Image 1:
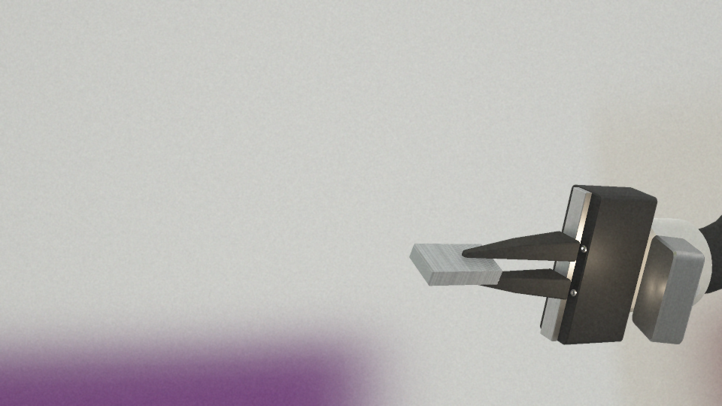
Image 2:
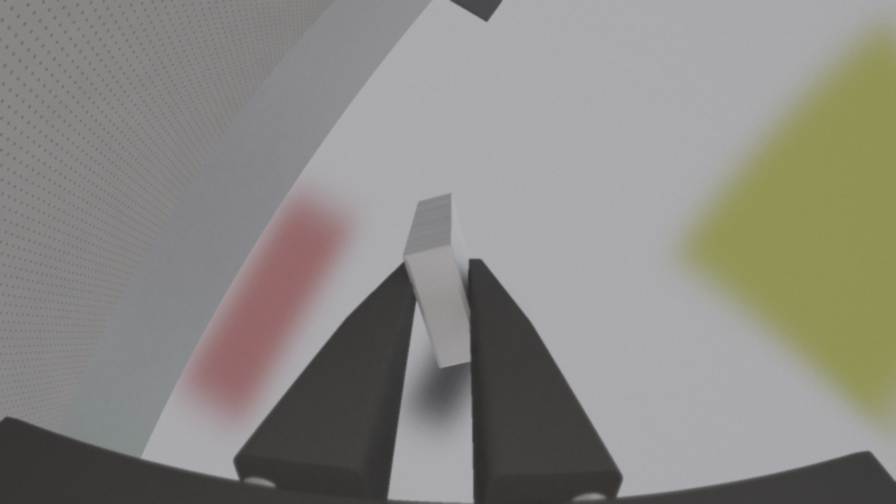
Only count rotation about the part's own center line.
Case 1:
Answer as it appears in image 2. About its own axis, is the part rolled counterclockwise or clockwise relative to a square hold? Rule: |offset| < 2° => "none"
Counterclockwise

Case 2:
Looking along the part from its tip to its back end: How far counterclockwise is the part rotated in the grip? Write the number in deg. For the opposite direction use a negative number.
-16

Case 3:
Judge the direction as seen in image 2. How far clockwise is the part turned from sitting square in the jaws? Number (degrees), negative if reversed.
-16
